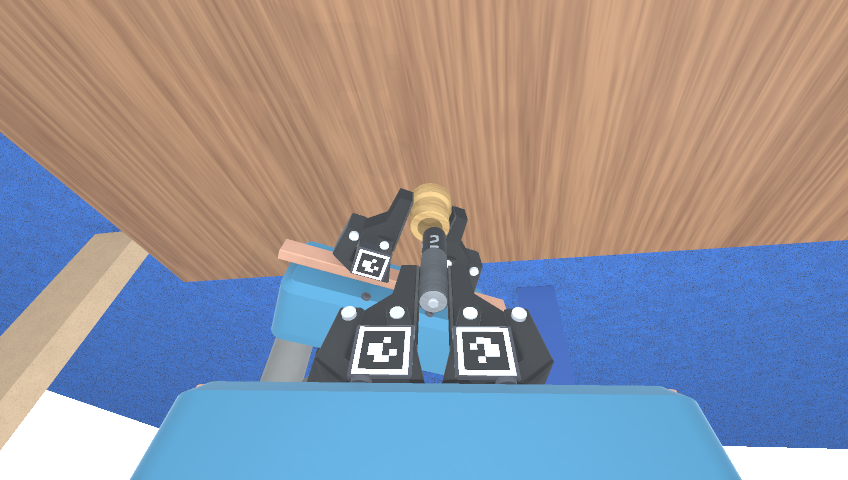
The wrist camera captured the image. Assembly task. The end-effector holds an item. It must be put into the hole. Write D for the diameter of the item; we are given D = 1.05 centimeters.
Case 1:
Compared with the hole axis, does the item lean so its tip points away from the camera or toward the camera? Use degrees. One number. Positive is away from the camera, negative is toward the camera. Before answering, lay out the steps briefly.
If it were straight, the item would be seen about 39° from end-on
It's seen about 31° from end-on
Its tail end leans 39 - 31 = 8° toward the camera, so its tip points away from the camera
=> 8

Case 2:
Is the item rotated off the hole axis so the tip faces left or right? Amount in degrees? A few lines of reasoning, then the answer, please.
Tip at (434, 236)
30 mm back along its center line: (433, 277)
If it were straight, that would be at (434, 285)
The difference has a component of 0.7 px left
At about 2.63 px/mm, that's 0.7 / 2.63 = 0.3 mm
Its tail end leans asin(0.3 / 30) = 1° that way, so its tip points right
=> right, 1°
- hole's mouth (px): (429, 228)
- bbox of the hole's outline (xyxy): [417, 217, 442, 237]
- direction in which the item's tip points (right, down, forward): [0.03, -0.52, 0.85]

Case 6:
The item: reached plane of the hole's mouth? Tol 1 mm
no
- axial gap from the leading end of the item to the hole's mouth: 4.7 mm
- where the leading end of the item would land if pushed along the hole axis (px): (434, 230)
